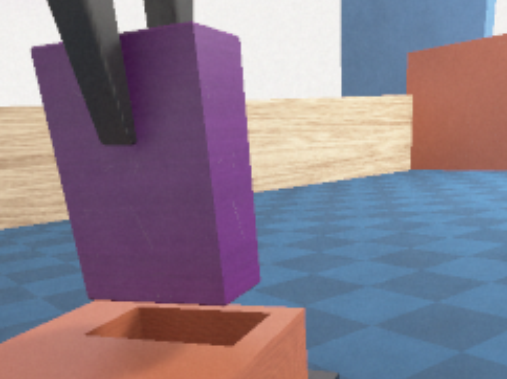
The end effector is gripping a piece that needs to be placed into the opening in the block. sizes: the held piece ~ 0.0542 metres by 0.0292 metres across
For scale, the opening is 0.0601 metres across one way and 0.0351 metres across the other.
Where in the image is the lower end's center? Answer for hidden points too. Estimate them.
(176, 291)
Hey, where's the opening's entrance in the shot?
(179, 323)
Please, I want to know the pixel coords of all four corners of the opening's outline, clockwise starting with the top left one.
(82, 335), (138, 306), (272, 312), (232, 346)
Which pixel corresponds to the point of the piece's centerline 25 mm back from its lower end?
(164, 219)
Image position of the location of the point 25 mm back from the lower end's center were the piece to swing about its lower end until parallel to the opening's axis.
(164, 219)
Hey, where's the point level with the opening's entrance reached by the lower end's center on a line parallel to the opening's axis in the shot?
(181, 323)
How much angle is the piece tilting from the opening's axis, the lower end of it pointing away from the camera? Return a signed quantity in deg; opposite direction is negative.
0
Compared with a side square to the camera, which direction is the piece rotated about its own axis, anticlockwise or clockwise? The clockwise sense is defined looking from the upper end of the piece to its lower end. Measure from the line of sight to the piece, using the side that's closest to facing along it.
Clockwise
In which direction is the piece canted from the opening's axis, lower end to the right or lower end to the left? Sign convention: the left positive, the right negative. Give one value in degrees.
0
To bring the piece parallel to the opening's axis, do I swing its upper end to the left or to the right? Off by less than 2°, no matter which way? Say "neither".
neither
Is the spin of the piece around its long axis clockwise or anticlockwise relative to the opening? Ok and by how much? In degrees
0°
